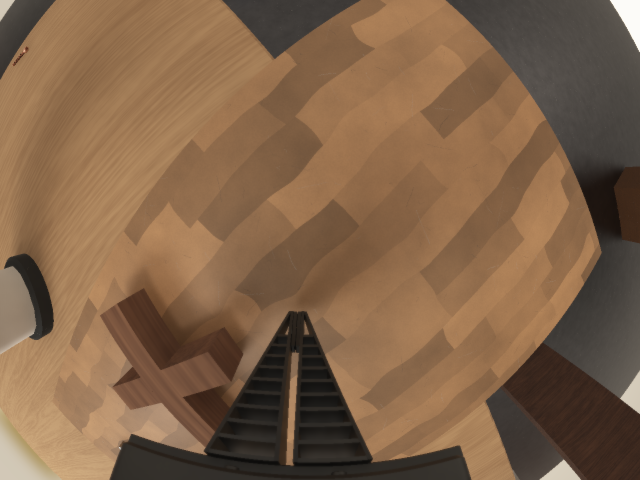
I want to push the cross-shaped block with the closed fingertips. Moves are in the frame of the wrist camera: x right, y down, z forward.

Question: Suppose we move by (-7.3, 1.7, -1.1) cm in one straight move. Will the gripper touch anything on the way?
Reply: Yes
